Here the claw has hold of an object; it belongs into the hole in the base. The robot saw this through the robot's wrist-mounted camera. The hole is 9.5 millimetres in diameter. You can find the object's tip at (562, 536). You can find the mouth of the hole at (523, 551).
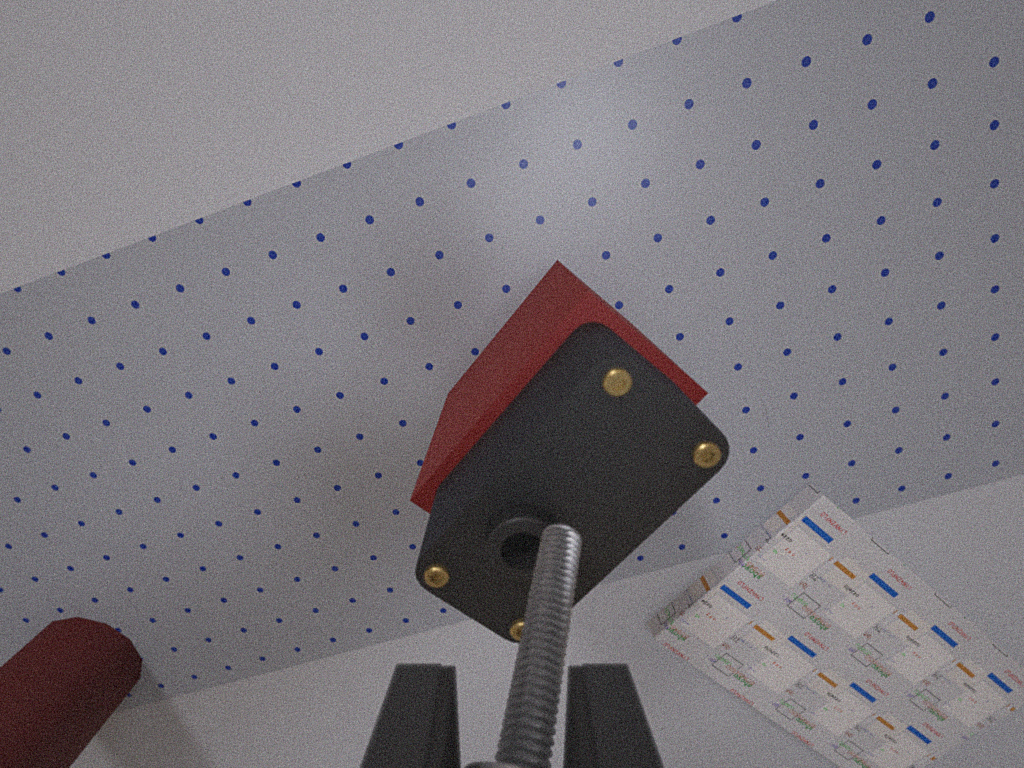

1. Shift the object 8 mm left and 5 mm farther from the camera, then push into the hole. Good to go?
Not yet. Tilt the object's tail end 14° right and 15° closer to the camera, pivoting on its tip. Then make that move, and slide it straight in.
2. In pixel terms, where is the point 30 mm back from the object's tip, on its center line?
(533, 698)
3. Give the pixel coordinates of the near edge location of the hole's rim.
(521, 532)
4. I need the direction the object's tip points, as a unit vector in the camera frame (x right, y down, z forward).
[0.22, -0.56, 0.79]
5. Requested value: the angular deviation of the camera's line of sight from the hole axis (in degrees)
38°
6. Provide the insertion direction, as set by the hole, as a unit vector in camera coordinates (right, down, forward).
[0.00, -0.33, 0.94]
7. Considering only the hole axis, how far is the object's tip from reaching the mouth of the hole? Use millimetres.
3 mm
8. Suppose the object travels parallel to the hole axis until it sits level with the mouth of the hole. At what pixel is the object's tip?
(560, 527)
